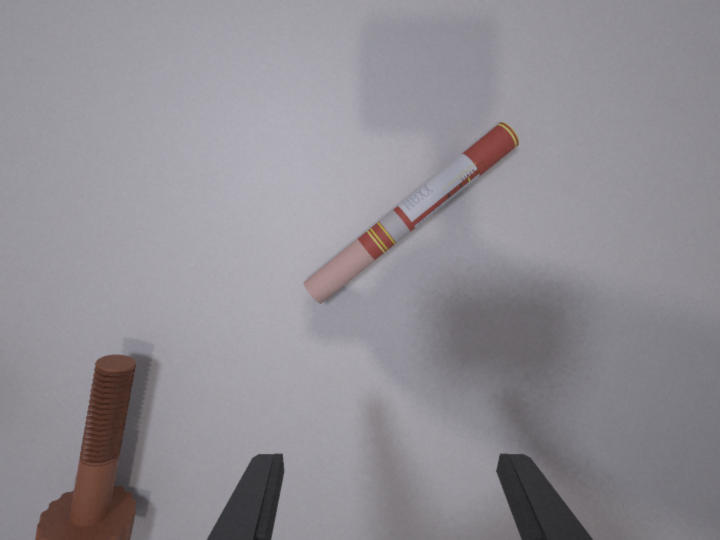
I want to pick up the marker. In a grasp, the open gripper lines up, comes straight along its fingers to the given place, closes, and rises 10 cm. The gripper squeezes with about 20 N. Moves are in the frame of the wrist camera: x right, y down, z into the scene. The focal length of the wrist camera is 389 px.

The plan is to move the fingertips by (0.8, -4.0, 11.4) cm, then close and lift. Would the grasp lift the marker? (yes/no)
no

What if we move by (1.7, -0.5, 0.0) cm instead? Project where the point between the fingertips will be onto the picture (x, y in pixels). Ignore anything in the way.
(450, 442)

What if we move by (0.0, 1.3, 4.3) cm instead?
(381, 439)

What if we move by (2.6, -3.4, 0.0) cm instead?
(485, 341)

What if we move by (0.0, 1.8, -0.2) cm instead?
(391, 529)

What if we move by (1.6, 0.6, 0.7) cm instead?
(444, 472)

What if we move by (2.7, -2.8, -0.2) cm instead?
(490, 362)

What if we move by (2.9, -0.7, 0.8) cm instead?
(485, 425)

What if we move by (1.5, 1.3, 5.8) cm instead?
(415, 425)
